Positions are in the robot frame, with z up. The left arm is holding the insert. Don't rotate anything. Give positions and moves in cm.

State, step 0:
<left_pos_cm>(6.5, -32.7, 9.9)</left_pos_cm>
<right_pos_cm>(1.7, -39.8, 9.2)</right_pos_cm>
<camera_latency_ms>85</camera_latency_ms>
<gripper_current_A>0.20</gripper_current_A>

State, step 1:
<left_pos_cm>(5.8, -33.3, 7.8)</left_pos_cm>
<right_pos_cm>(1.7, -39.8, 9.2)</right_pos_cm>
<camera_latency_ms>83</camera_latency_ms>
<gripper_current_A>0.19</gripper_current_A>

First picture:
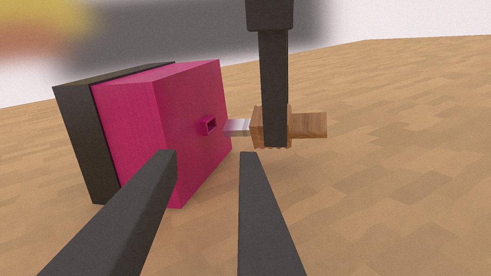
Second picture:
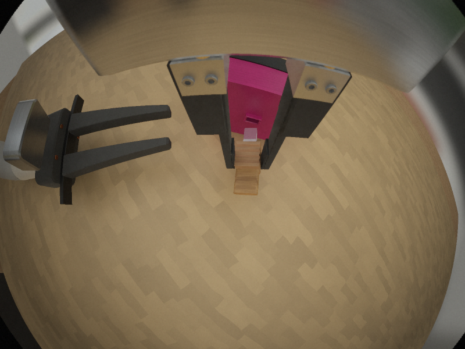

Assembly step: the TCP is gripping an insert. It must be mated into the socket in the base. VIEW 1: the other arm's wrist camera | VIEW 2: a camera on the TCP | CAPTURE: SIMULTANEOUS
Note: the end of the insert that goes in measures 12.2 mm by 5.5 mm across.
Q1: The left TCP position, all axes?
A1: (5.8, -33.3, 7.8)
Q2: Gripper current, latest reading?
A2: 0.19 A
